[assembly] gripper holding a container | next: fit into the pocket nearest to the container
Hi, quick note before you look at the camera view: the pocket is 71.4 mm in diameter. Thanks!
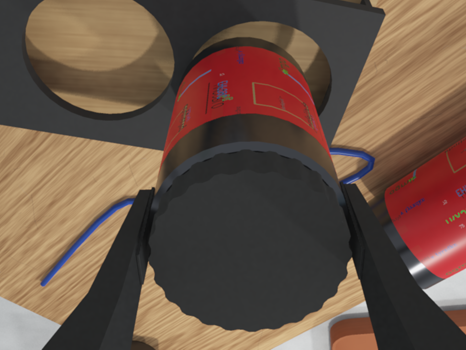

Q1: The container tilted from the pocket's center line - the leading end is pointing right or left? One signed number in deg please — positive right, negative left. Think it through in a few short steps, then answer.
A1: Leading end at (243, 100)
50 mm back along its center line: (245, 147)
If it were straight, that would be at (244, 168)
The difference has a component of 1.4 px right
At about 2.42 px/mm, that's 1.4 / 2.42 = 0.6 mm
Its tail end leans asin(0.6 / 50) = 1° that way, so its leading end points left
=> -1
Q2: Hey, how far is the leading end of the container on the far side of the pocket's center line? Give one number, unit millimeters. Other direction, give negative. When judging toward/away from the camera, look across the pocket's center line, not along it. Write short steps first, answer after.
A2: Leading end at (243, 100), pocket at (258, 88)
Gap along the axis ≈ 6.2 mm
Pushed straight in, it lands at (242, 92)
Its miss has a component of 3.6 px farther from the camera
Scale that way ≈ 1.71 px/mm
Offset = 3.6 / 1.71 = 2.1 mm
=> +2.1
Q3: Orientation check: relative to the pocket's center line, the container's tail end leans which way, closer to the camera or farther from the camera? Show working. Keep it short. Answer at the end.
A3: If it were straight, the container would be seen about 34° from end-on
It's seen about 23° from end-on
Its tail end leans 34 - 23 = 11° closer to the camera, so its leading end points farther from the camera
=> closer
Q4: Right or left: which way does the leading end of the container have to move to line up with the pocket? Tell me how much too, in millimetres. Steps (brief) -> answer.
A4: Leading end at (243, 100), pocket at (258, 88)
Gap along the axis ≈ 6.2 mm
Pushed straight in, it lands at (242, 92)
Its miss has a component of 15.8 px left
Scale that way ≈ 2.03 px/mm
Offset = 15.8 / 2.03 = 7.8 mm
=> right, 7.8 mm
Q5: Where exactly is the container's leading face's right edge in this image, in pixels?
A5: (304, 96)
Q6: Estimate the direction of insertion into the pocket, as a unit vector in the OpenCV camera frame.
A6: [0.01, -0.66, 0.75]
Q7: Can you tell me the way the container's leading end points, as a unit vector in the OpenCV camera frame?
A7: [0.01, -0.49, 0.87]
